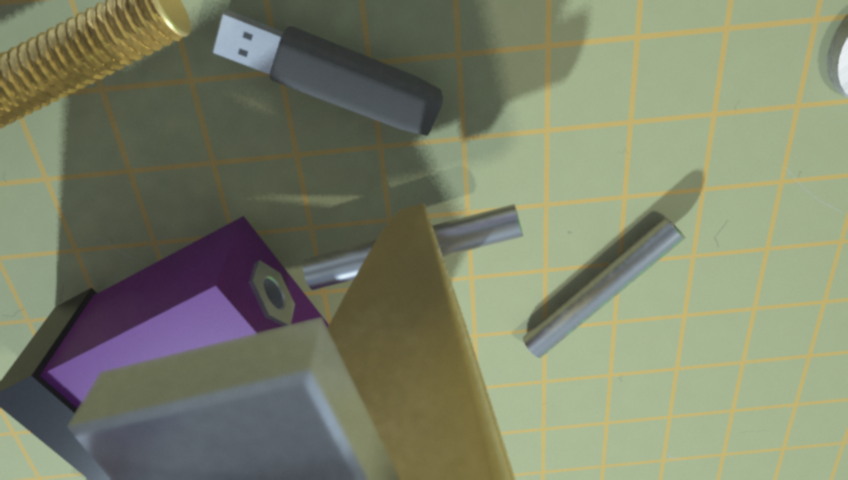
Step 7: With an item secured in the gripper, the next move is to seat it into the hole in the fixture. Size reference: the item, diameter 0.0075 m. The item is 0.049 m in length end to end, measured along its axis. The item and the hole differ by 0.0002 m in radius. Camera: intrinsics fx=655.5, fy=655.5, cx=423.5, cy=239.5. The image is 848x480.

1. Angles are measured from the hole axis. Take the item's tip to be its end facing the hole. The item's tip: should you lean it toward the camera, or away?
away
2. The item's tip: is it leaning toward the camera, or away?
toward
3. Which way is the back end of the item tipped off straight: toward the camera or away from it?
The back end is tipped away from the camera.
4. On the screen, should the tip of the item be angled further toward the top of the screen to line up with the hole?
No
